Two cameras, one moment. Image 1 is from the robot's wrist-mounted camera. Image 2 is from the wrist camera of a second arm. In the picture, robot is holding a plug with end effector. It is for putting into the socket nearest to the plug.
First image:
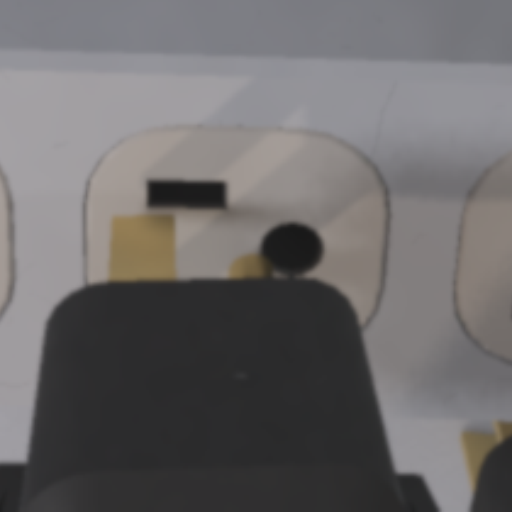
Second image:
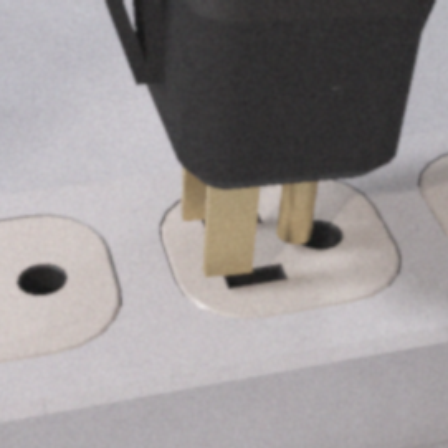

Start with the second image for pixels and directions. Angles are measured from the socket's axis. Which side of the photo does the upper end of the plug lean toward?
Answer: The right.
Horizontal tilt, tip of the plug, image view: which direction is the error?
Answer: Left
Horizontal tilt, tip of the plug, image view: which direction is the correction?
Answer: Right
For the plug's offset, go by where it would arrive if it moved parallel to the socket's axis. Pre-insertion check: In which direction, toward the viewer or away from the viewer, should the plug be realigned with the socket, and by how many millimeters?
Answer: Away from the viewer, 2.6 mm
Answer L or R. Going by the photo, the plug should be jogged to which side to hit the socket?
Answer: R
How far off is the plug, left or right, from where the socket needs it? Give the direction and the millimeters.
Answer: 3.7 mm left
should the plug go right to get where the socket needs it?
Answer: yes
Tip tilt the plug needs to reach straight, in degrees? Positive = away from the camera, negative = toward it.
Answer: +3°
